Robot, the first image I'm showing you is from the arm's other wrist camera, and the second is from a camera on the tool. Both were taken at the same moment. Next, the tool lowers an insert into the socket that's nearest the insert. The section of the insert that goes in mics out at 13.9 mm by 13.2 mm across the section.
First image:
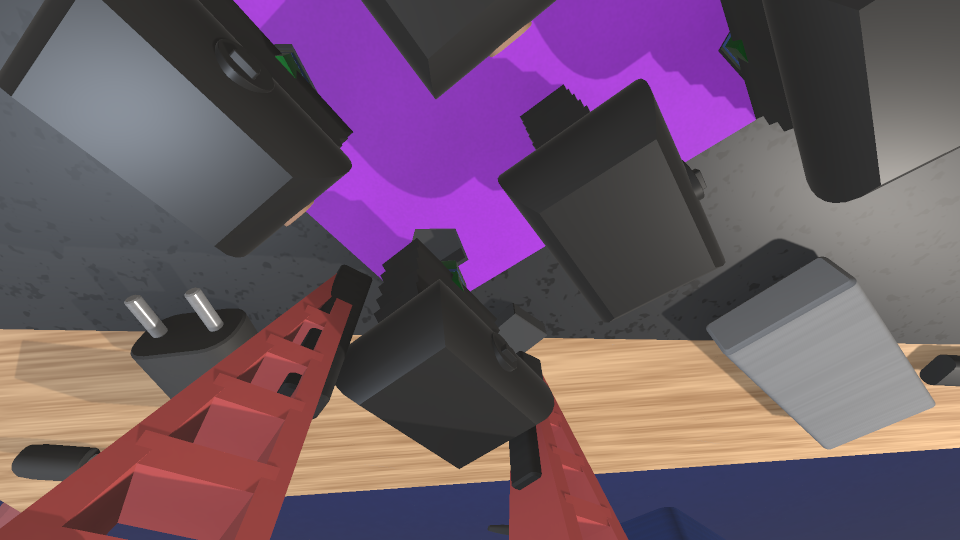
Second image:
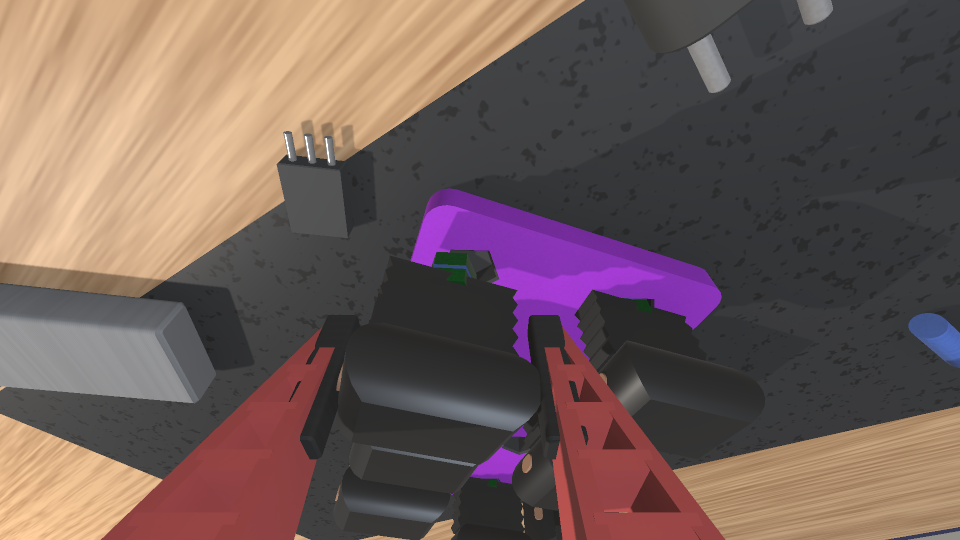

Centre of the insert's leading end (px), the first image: x=441, y=277
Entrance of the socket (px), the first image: x=437, y=251
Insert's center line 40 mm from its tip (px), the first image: x=450, y=381
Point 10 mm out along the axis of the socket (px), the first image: x=434, y=271
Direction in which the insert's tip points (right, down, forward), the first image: [-0.13, -0.52, 0.85]
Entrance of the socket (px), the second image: x=469, y=270
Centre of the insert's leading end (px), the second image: x=452, y=266
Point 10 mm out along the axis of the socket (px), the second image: x=468, y=293
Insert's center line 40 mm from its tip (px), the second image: x=433, y=397
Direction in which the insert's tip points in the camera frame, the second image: [0.05, -0.71, 0.71]
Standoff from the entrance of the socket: 4.0 mm
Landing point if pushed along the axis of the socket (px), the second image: x=453, y=258
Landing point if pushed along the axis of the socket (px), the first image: x=442, y=270
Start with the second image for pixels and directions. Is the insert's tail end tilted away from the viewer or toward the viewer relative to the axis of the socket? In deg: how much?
Away, 6 degrees
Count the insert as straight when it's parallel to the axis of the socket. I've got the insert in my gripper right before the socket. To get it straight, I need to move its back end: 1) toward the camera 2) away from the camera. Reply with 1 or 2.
1
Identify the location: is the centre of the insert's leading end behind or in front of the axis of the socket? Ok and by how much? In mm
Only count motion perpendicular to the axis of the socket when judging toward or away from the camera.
In front, 4.2 mm
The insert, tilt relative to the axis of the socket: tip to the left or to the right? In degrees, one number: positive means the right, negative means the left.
2
